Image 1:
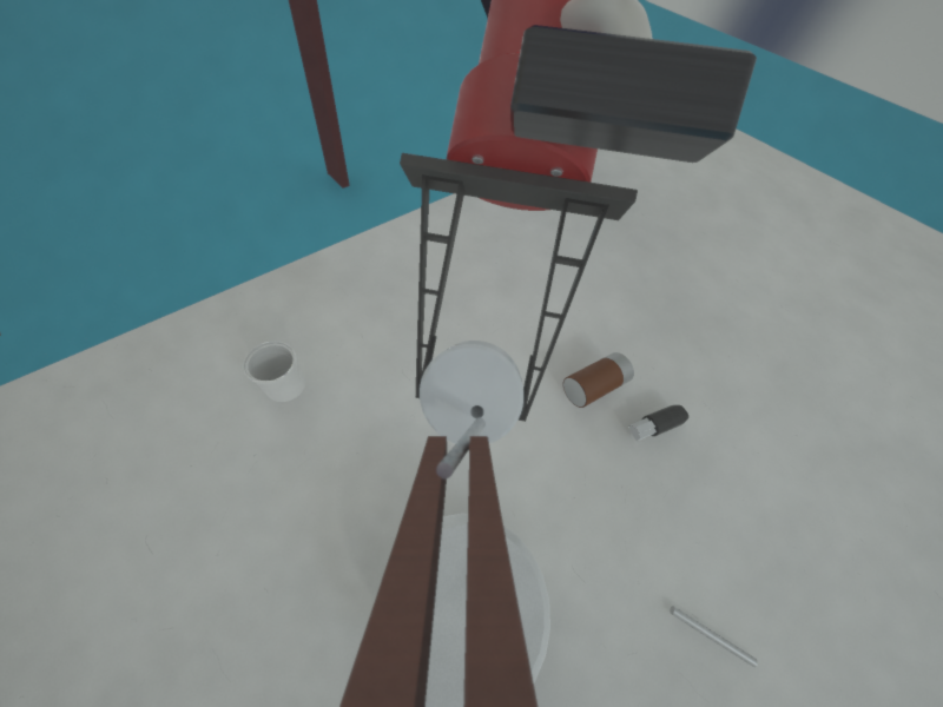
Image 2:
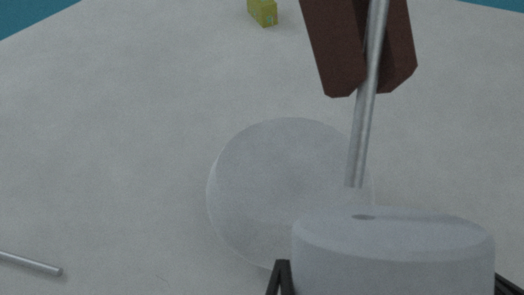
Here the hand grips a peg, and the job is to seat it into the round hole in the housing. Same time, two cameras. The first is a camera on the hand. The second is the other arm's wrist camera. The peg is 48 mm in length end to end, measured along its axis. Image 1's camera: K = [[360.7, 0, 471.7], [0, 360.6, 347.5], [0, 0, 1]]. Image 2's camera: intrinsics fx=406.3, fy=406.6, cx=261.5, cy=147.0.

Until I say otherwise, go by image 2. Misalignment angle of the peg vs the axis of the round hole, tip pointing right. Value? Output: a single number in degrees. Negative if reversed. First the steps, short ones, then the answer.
Tip at (352, 186)
30 mm back along its center line: (369, 70)
If it were straight, that would be at (354, 69)
The difference has a component of 15.1 px right
At about 4.05 px/mm, that's 15.1 / 4.05 = 3.7 mm
Its back end leans asin(3.7 / 30) = 7° that way, so its tip points left
=> -7

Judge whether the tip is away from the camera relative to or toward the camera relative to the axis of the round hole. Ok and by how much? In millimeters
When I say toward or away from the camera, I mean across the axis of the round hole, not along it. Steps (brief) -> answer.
Image 2: tip at (352, 186), round hole at (363, 217)
Image 1: tip at (480, 423), round hole at (477, 412)
Let g be the gap along the axis, d the offset away from image 2's camera, and s the offset to the right in image 2
s ≈ -2.8 mm
In image 2 it looks 7.7 mm out along the axis: 0.97 g + 0.22 d = 7.7
In image 1 it looks 4.0 mm out along the axis: 0.29 g + 0.95 d - 0.11 s = 4.0
Solving: g = 7.6 mm, d = 1.6 mm
=> 1.6 mm away

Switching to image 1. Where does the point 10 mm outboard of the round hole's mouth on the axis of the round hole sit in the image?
(474, 419)

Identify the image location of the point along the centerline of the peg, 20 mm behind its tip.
(468, 438)

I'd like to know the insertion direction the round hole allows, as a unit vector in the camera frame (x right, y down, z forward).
[0.11, -0.11, 0.99]

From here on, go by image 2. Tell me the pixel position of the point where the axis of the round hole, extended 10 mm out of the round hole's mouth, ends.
(363, 178)

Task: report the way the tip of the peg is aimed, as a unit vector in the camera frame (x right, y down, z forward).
[-0.13, 0.99, 0.07]

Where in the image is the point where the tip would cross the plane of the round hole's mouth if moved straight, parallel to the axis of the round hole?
(352, 215)

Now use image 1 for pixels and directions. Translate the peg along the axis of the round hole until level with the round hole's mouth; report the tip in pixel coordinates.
(481, 417)

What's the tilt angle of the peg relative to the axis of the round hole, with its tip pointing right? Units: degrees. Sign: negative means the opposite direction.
7

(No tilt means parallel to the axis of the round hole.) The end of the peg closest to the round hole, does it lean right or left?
It leans right.

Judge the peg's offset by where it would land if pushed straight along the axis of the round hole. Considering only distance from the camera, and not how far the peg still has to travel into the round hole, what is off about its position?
It is too far from the camera
